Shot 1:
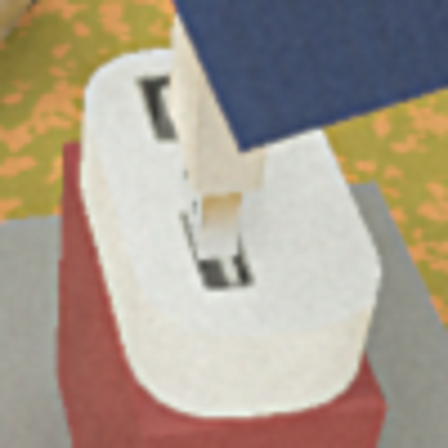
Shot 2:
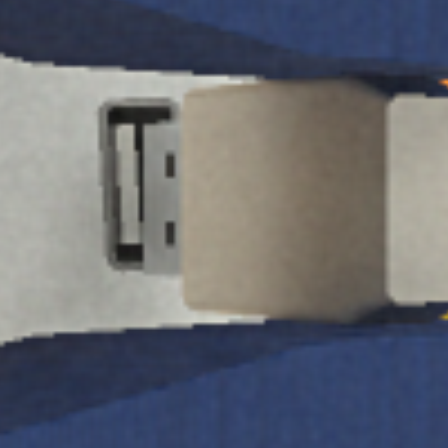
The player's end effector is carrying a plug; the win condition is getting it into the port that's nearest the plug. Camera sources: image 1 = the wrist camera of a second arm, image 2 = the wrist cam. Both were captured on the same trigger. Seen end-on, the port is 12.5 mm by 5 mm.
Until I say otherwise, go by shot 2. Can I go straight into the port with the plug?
Not yet. Twist the plug 3° counterclockwise, as seen from its rear end. Move the plug 1.2 mm up in the image and 1.1 mm towards the camera. Then slide it straight in.
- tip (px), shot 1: (207, 222)
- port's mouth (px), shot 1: (216, 247)
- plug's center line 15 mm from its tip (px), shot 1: (216, 125)
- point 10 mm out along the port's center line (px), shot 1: (225, 185)
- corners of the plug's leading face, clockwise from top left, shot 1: (180, 189), (217, 186), (236, 257), (198, 261)
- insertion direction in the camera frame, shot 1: [-0.04, 0.70, 0.71]
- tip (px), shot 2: (171, 199)
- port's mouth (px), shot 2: (144, 184)
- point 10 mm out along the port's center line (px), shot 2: (188, 183)
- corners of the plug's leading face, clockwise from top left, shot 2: (142, 123), (201, 125), (201, 274), (142, 275)
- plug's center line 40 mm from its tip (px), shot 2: (401, 199)
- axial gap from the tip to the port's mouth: 3.0 mm
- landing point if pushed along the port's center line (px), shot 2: (158, 199)
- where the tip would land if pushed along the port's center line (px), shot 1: (205, 241)
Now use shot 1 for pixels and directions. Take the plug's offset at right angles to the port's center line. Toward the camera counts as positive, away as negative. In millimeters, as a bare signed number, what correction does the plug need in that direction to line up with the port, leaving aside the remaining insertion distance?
0.9
